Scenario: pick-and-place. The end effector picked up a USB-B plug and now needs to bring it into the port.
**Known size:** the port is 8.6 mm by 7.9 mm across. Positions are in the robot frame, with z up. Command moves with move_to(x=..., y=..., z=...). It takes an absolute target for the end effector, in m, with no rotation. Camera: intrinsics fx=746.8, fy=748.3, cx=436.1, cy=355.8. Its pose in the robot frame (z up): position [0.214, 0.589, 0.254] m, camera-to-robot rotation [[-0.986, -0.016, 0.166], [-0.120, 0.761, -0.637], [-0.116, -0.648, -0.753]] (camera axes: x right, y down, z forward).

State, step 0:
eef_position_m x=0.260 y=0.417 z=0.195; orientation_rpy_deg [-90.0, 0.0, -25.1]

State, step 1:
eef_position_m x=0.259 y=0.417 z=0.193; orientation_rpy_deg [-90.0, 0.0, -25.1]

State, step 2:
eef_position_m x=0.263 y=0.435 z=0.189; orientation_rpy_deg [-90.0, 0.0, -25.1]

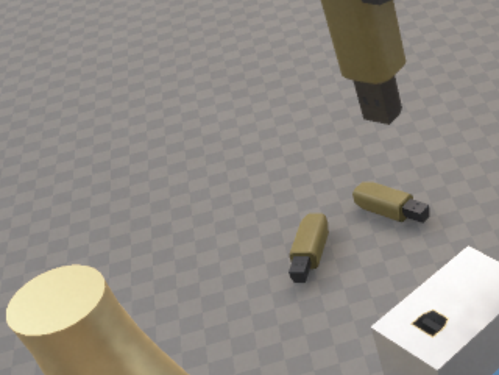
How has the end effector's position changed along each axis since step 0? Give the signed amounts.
x=0.003 y=0.018 z=-0.006

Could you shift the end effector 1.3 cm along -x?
move_to(x=0.250, y=0.435, z=0.189)
